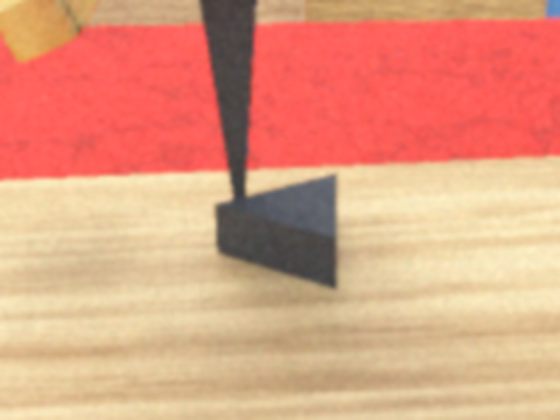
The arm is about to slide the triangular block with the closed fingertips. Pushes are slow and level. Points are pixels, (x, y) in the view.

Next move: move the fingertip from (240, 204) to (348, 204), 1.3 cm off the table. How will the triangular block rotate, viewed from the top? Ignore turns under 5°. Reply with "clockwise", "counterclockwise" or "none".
clockwise
